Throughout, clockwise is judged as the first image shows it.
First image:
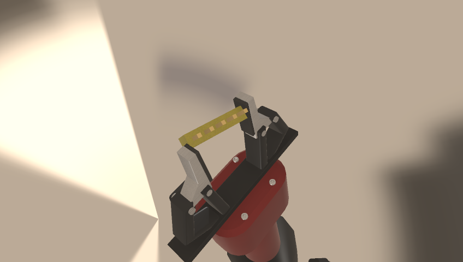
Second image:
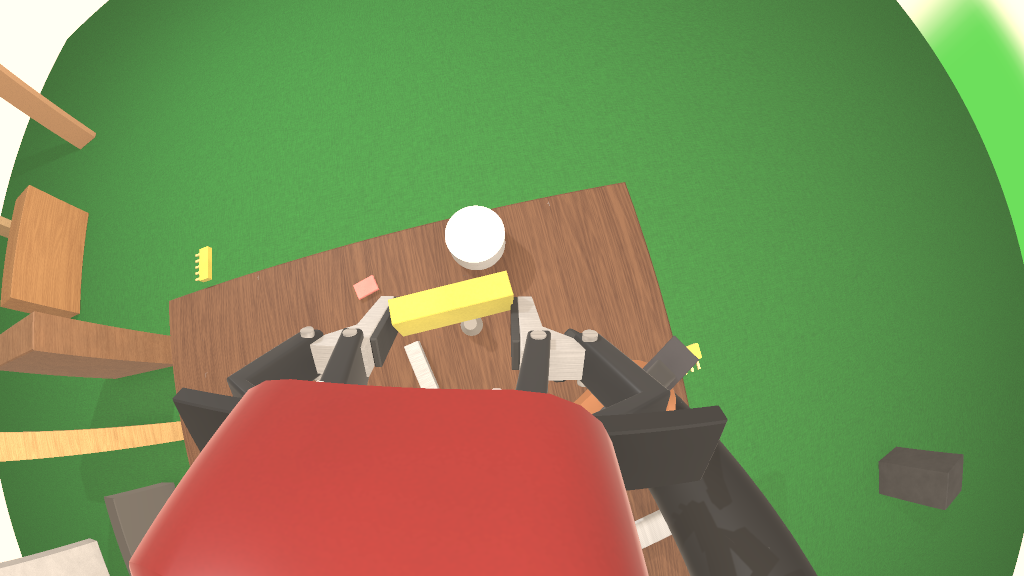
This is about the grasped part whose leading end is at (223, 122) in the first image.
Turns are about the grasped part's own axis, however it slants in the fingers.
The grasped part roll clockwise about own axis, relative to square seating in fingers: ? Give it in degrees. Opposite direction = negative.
15
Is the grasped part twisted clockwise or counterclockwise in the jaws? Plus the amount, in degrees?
15 degrees clockwise
